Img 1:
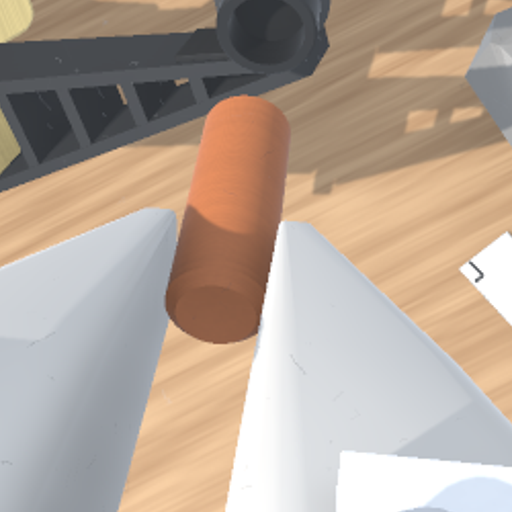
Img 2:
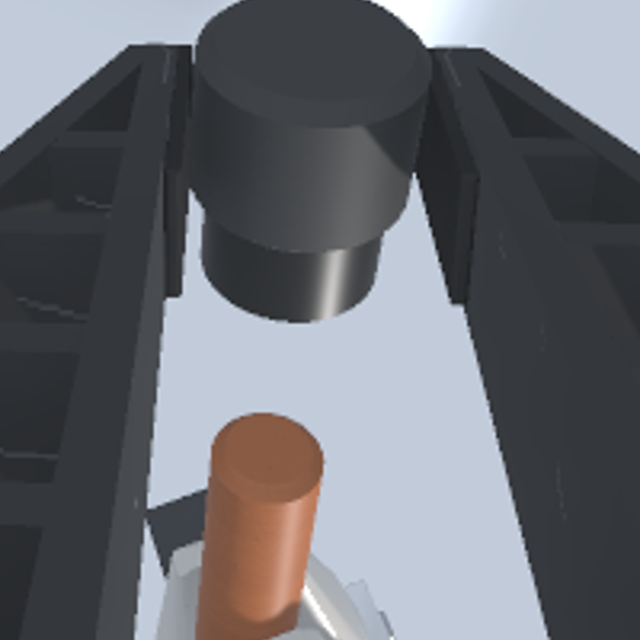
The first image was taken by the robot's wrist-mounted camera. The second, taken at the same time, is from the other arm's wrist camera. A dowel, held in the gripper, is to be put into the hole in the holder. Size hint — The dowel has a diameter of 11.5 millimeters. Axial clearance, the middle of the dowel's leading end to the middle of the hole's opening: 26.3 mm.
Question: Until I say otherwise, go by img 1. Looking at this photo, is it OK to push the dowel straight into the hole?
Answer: Yes. It's lined up and straight, so slide it straight in.
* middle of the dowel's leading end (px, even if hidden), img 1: x=248, y=126
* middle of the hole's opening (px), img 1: x=266, y=31
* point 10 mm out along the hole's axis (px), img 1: x=259, y=65
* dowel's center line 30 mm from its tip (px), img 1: x=222, y=278
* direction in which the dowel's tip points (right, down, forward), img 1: [0.06, -0.65, 0.75]
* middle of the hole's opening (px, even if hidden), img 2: x=287, y=262
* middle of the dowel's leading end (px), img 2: x=268, y=448
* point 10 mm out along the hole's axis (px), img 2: x=278, y=339
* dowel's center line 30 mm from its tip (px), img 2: x=247, y=613
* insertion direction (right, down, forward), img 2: [0.02, -0.79, -0.62]
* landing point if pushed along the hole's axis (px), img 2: x=291, y=260
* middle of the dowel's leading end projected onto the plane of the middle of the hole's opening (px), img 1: x=267, y=29
